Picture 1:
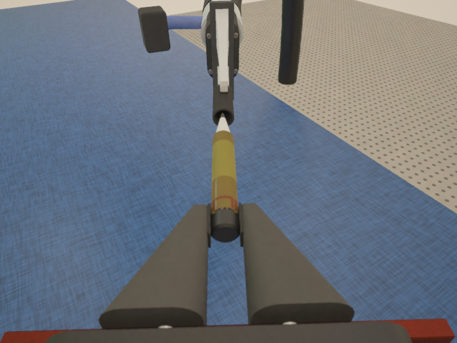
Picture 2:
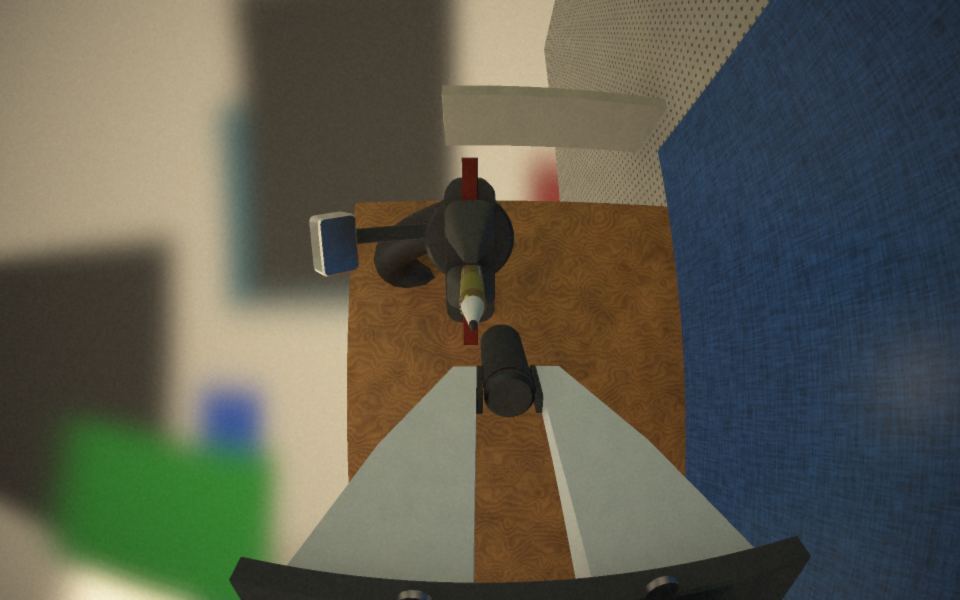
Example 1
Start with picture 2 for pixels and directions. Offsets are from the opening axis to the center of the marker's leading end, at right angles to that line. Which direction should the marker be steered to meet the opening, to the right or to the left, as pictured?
It should be steered to the right.
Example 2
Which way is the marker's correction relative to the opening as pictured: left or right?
Right
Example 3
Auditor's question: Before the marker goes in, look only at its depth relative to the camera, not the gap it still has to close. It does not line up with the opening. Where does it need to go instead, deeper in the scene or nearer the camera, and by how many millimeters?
Deeper in the scene, 1 mm
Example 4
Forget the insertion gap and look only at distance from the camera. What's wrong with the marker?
Too close to the camera.
